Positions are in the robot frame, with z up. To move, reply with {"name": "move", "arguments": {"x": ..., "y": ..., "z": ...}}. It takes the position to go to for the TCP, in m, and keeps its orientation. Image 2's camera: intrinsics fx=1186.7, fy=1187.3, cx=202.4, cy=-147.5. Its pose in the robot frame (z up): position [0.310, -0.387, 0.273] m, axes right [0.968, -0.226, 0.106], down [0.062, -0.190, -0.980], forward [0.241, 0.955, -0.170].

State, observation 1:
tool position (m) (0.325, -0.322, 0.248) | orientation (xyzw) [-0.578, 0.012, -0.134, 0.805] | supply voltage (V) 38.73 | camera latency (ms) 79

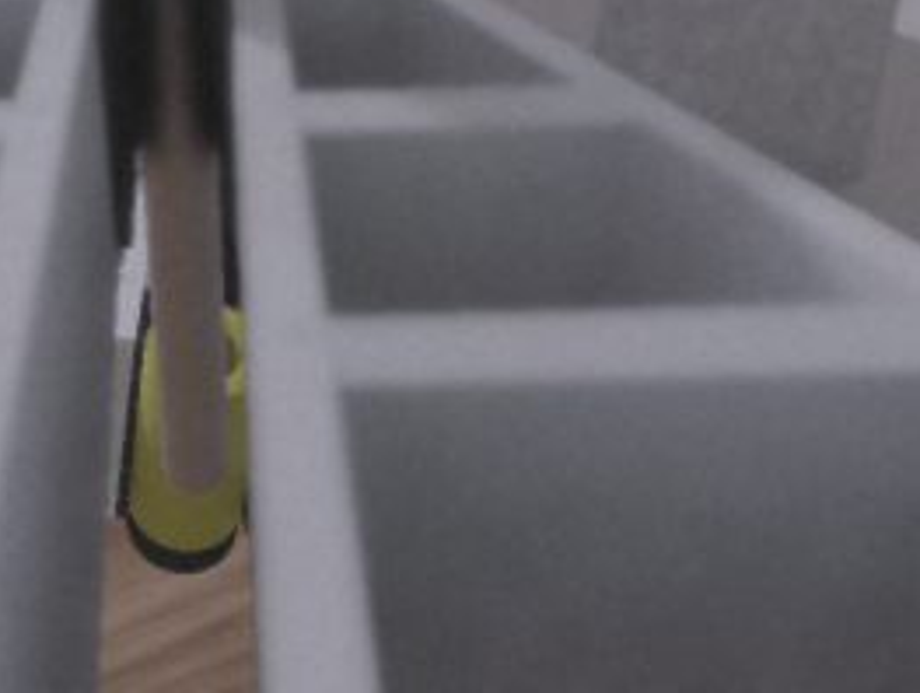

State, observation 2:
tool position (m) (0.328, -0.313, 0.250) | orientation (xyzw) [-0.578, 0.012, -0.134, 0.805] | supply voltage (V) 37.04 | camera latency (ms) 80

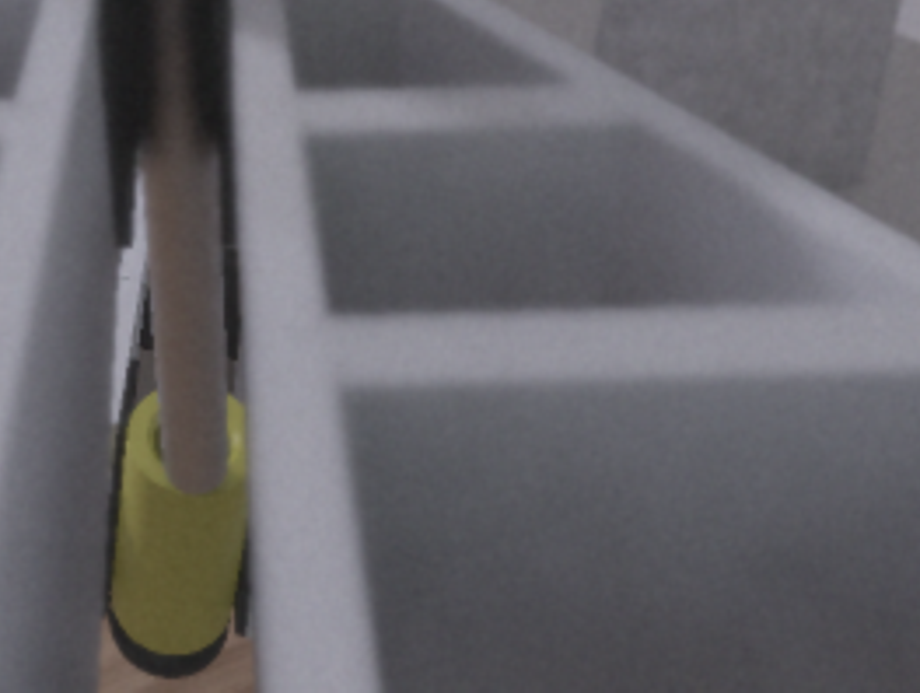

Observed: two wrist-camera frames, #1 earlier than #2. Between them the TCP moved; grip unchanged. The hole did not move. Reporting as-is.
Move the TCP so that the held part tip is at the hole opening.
{"name": "move", "arguments": {"x": 0.328, "y": -0.310, "z": 0.250}}
